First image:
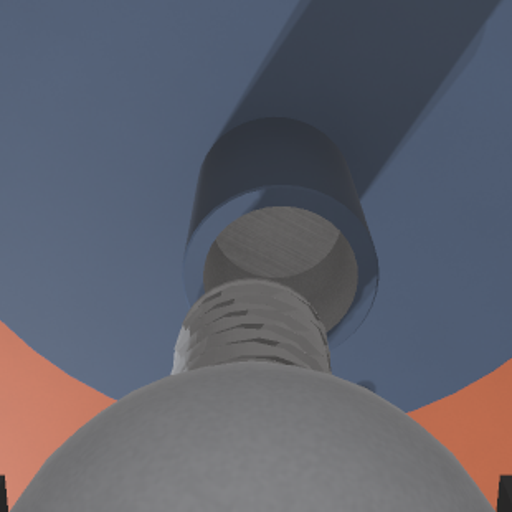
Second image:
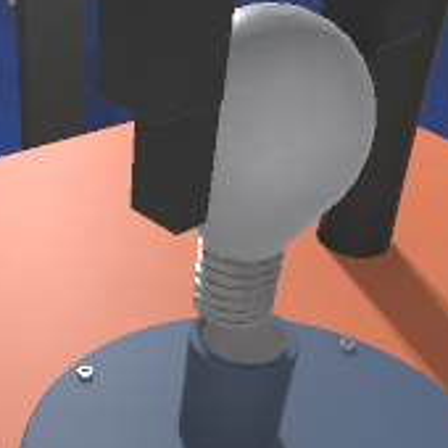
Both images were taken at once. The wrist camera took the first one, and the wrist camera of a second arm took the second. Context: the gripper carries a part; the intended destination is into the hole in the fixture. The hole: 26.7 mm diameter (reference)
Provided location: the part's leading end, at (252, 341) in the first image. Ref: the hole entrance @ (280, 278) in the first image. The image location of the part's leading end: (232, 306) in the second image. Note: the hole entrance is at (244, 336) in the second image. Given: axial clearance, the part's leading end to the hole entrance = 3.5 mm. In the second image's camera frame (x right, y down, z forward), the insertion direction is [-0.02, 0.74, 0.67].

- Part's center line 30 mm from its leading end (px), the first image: (252, 461)
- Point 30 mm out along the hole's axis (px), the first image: (287, 380)
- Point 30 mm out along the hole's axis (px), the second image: (258, 253)
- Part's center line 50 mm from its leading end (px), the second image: (255, 158)
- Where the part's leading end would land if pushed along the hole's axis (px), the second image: (230, 315)
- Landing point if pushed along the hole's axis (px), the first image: (252, 331)
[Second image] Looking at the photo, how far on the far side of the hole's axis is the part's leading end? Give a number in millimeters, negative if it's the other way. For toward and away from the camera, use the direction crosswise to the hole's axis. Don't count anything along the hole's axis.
10
